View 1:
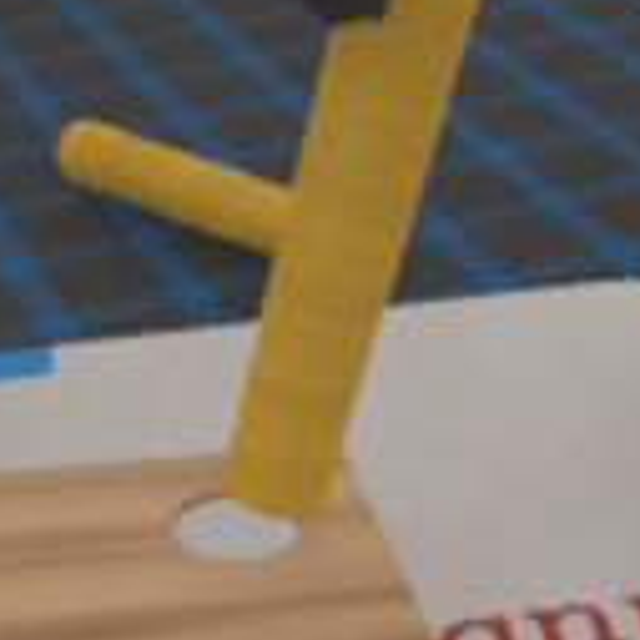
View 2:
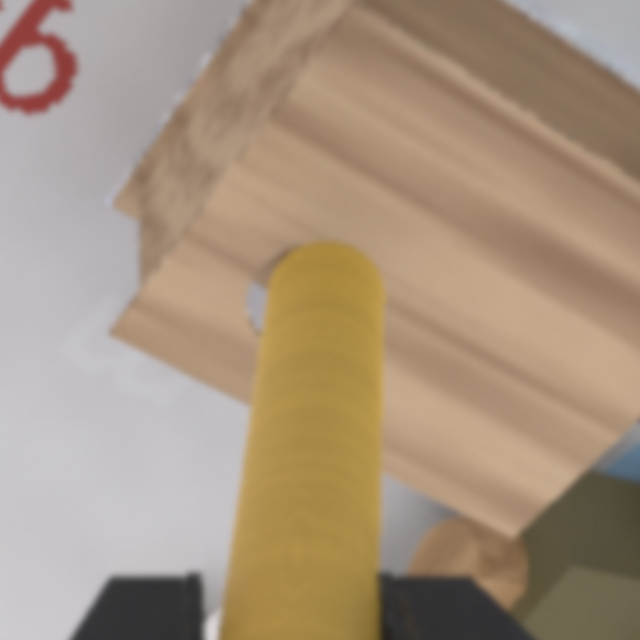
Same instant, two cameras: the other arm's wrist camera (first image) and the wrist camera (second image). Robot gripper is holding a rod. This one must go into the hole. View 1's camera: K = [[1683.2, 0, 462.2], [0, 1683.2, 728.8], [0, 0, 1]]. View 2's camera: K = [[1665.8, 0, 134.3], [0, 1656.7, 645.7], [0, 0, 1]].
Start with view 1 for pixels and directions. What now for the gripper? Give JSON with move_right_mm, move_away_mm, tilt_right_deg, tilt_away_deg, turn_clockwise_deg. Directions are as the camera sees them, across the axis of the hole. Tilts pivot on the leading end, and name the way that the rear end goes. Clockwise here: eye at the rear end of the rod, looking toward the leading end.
{"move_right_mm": -4.9, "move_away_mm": 5.3, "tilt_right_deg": -12, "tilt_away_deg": 2, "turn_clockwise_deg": 0}
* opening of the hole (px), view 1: (235, 523)
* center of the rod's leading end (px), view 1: (274, 487)
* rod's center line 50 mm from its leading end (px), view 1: (381, 99)
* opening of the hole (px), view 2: (313, 302)
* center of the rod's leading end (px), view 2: (325, 295)
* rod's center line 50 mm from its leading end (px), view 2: (306, 529)
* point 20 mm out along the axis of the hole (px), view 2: (326, 404)
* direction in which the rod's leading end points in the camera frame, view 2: [0.13, -0.59, 0.79]
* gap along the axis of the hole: 9 mm
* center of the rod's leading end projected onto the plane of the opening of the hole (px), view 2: (319, 251)
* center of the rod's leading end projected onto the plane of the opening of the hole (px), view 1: (273, 547)

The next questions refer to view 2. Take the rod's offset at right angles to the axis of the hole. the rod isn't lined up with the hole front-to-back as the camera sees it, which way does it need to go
back, away from the camera

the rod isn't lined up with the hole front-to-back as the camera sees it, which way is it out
forward, toward the camera

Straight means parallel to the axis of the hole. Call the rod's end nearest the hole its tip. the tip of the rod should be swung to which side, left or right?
left

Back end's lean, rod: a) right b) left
b
